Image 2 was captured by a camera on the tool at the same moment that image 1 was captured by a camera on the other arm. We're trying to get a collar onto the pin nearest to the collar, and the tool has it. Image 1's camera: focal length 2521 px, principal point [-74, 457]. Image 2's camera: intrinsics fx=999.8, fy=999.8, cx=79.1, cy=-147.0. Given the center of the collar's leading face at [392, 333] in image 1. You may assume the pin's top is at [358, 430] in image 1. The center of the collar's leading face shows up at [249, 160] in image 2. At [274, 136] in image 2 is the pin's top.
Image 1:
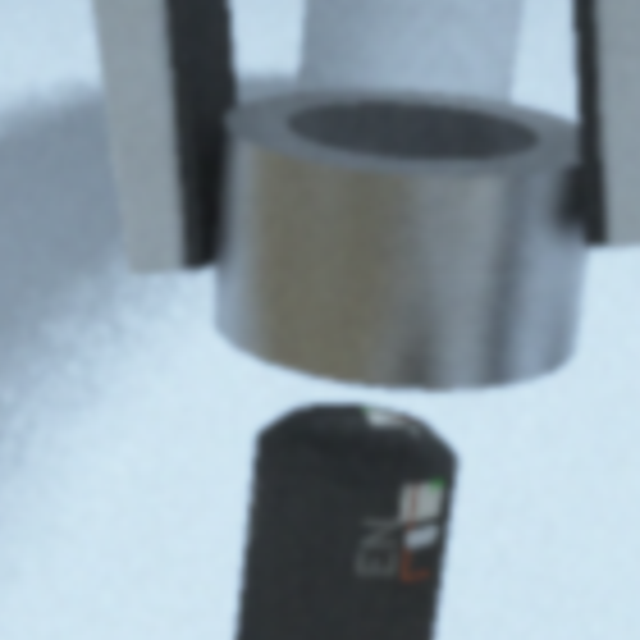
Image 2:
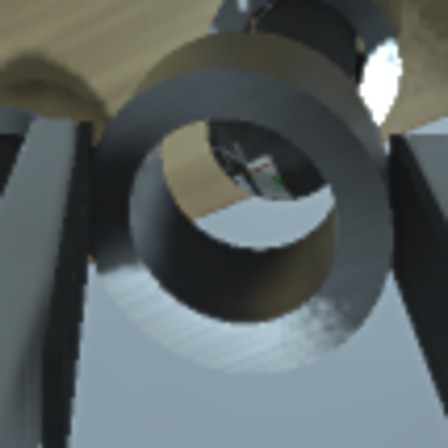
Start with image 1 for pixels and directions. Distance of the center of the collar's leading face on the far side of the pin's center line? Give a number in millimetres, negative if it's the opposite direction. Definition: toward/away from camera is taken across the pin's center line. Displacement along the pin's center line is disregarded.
0

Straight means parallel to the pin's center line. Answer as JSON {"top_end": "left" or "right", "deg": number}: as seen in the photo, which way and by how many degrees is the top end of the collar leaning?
{"top_end": "left", "deg": 2}

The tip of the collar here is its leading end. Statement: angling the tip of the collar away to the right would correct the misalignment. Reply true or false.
false
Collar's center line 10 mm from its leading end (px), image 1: [402, 230]
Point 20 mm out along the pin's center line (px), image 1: [382, 229]
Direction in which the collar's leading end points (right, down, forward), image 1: [-0.02, 0.93, 0.36]
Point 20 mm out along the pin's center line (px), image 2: [256, 189]
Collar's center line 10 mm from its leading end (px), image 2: [241, 189]
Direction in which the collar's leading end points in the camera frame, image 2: [0.27, -0.05, 0.96]
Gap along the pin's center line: 10 mm
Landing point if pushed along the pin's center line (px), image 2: [259, 135]
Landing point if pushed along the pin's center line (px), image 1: [380, 433]

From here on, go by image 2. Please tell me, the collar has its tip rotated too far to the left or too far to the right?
Too far to the left.

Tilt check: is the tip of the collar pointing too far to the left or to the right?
left
